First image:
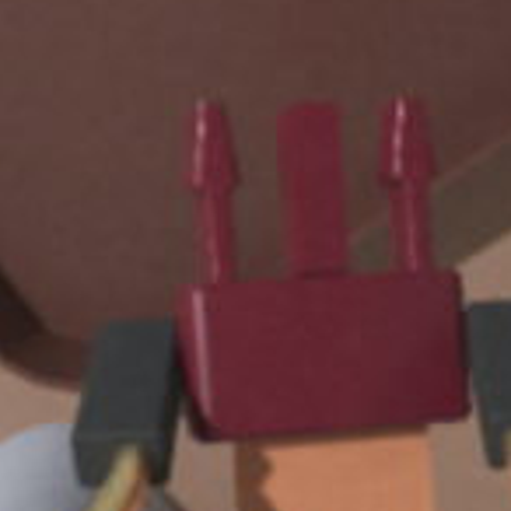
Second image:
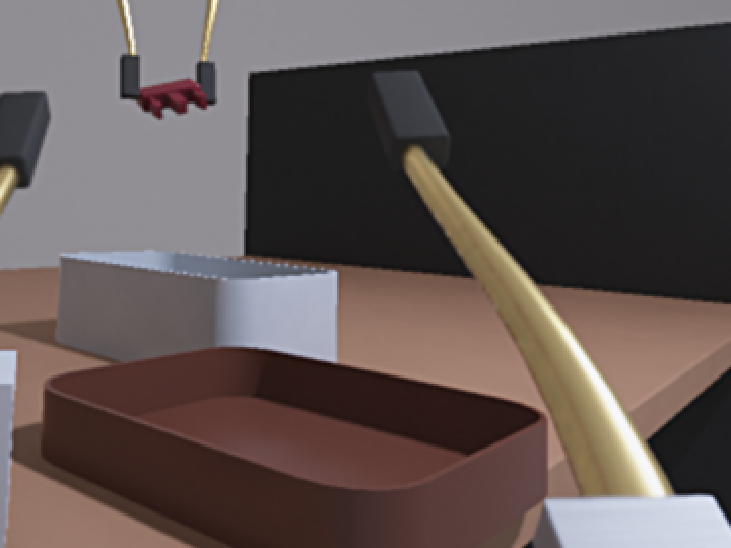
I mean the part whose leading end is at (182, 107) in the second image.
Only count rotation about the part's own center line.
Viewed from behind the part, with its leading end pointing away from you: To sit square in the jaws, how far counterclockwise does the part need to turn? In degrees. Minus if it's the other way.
16
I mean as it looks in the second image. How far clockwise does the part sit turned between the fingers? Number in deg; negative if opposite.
-16
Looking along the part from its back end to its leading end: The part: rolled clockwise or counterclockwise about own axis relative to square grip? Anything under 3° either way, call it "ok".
Clockwise
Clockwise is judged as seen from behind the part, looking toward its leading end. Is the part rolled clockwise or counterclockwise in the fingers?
Clockwise
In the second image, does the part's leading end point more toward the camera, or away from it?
Toward
